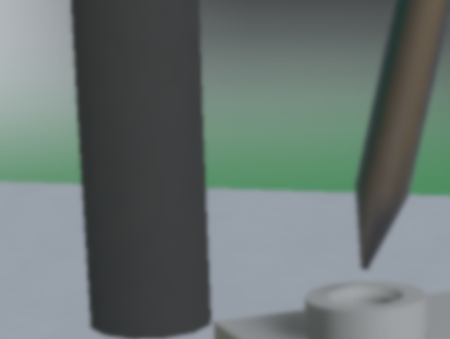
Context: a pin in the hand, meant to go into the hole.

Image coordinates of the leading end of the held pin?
(364, 268)
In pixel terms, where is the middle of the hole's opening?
(365, 295)
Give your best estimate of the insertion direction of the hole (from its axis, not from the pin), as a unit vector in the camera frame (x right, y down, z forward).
[0.03, 0.94, 0.33]
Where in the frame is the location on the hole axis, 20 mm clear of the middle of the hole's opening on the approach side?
(361, 111)
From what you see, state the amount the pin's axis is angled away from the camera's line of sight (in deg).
72
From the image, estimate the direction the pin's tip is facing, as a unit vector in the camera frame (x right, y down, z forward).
[-0.20, 0.89, 0.40]
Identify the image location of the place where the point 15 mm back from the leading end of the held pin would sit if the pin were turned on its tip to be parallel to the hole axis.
(361, 130)
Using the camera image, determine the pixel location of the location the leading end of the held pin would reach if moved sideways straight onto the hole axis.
(364, 268)
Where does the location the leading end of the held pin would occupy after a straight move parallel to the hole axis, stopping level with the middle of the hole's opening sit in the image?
(364, 295)
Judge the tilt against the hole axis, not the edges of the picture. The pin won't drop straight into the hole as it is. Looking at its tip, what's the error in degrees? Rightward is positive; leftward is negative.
-13°
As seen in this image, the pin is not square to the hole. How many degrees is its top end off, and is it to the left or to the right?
13 degrees, to the right
